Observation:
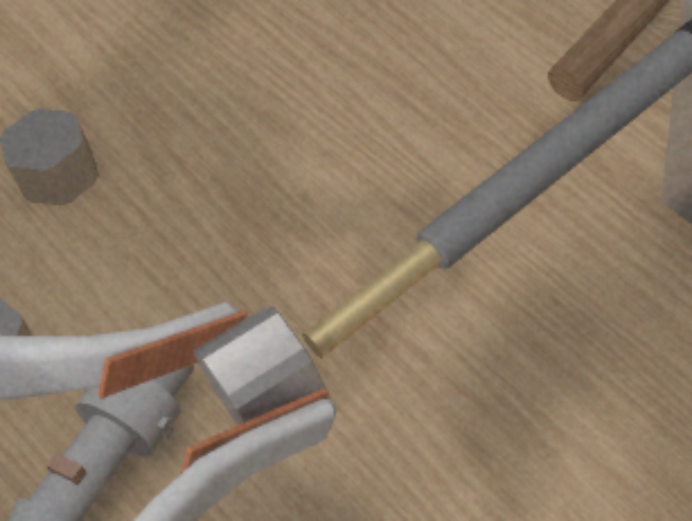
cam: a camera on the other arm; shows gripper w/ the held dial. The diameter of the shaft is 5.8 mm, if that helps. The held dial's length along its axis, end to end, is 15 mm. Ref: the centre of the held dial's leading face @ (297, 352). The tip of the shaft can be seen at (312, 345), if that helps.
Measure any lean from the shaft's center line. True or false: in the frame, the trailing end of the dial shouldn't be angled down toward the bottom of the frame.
False

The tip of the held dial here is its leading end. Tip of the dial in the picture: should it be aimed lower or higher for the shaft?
higher

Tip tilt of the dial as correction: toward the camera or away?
As correction, the tip should be tilted 5° away from the camera.

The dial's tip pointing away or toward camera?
toward

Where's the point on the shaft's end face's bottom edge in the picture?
(322, 358)

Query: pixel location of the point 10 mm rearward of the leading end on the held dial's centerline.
(249, 382)

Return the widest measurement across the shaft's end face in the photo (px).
31

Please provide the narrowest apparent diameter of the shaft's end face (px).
7

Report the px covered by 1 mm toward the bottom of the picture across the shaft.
5.5

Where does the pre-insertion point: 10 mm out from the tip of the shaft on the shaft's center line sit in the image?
(269, 380)

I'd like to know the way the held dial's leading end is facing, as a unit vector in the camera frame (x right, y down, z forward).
[0.80, -0.51, 0.33]

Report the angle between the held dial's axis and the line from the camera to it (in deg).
82

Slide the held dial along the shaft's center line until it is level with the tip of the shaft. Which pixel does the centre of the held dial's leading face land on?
(311, 341)
